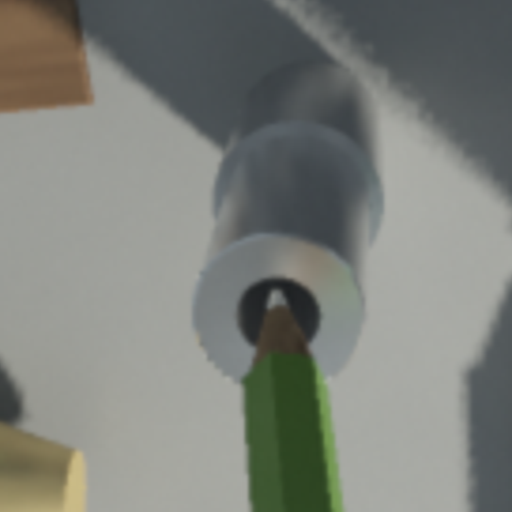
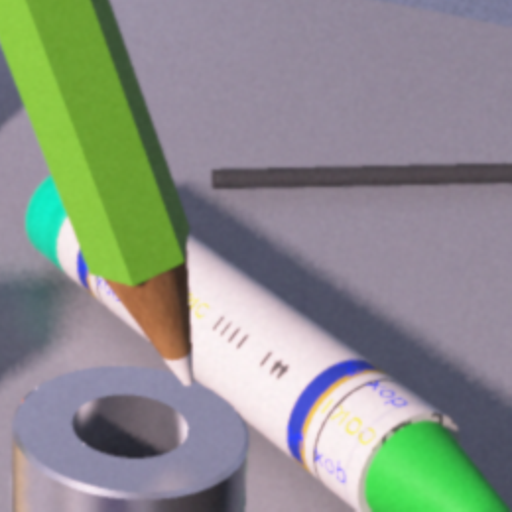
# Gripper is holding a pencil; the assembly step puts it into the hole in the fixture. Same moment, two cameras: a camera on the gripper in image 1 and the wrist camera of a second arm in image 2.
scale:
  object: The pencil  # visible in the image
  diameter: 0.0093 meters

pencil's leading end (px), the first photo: (276, 292)
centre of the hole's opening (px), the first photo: (278, 316)
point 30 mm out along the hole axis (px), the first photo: (257, 435)
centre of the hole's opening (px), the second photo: (129, 425)
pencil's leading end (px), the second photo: (188, 381)
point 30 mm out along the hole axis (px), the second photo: (139, 113)
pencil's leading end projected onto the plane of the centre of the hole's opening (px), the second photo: (186, 428)
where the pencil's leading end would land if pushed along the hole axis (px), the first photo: (279, 277)
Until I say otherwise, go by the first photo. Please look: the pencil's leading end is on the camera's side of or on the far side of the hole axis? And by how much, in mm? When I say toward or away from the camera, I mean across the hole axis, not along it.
4.8 mm to the camera's side
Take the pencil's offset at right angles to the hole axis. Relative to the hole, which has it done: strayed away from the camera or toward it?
toward
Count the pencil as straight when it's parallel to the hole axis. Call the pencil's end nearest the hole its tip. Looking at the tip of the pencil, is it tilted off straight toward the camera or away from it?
Toward
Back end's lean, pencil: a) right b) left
a
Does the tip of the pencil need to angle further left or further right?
Further right
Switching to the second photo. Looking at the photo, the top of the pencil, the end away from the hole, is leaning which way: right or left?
left
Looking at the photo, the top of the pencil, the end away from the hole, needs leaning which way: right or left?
right
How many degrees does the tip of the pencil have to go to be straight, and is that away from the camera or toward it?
9°, toward the camera
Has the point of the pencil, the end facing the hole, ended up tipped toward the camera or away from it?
Away from it
